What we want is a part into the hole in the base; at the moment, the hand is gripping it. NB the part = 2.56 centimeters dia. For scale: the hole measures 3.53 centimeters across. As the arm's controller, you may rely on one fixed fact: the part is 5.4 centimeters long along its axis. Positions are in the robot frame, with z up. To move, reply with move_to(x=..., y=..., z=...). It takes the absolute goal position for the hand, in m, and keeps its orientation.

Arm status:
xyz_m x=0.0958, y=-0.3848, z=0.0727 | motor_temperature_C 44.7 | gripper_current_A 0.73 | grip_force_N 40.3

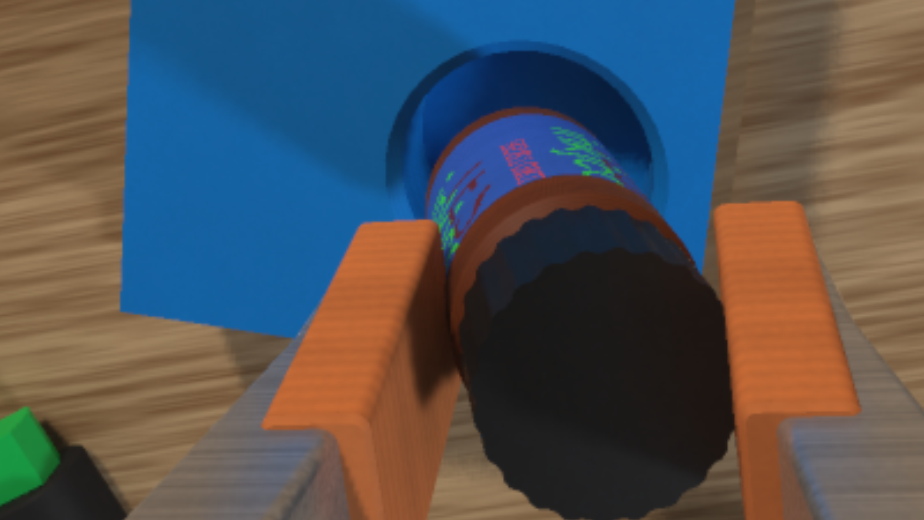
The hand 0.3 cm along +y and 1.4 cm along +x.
move_to(x=0.1098, y=-0.3818, z=0.0727)
